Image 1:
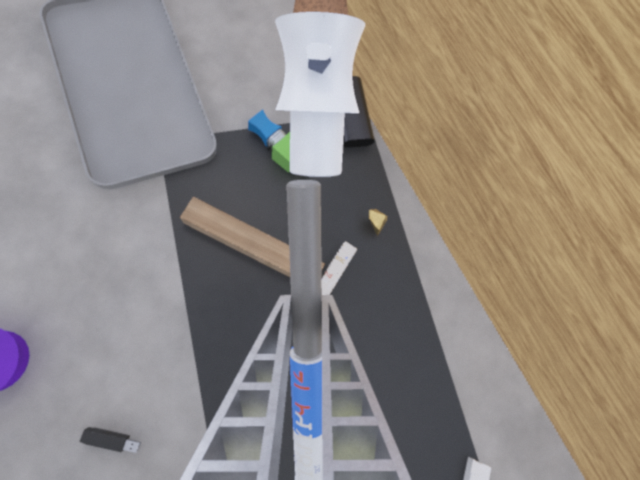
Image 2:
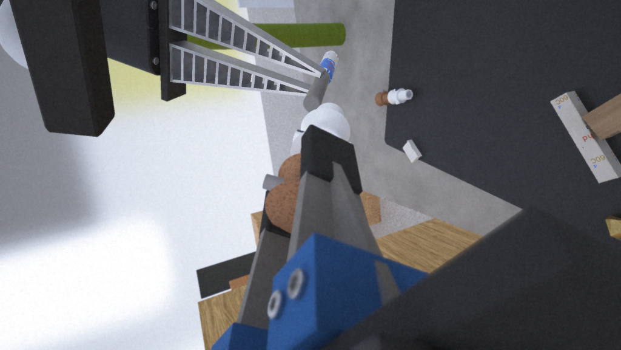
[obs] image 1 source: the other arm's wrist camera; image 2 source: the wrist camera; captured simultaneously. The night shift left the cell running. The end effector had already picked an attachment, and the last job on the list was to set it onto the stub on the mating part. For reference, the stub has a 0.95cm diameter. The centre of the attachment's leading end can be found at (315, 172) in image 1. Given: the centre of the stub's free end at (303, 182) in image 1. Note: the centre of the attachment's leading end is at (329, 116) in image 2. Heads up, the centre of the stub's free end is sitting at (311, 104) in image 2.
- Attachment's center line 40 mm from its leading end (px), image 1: (320, 24)
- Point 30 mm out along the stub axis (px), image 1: (300, 64)
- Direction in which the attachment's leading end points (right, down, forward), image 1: [-0.04, 0.94, 0.33]
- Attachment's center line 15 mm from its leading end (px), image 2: (325, 129)
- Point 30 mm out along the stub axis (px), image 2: (302, 127)
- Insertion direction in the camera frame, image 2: [0.14, -0.52, 0.84]
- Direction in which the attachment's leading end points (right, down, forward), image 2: [0.16, -0.55, 0.82]
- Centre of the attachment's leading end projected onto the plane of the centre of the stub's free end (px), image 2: (329, 115)
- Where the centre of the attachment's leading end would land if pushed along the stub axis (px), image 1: (315, 176)

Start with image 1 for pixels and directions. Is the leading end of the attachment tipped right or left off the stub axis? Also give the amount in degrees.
Left, 3°

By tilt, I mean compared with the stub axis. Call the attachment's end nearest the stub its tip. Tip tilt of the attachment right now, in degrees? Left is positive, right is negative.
+3°

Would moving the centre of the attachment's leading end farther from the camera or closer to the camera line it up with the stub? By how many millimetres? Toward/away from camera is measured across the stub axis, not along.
Closer, 10.7 mm

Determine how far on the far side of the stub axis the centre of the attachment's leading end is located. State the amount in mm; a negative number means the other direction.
10.7
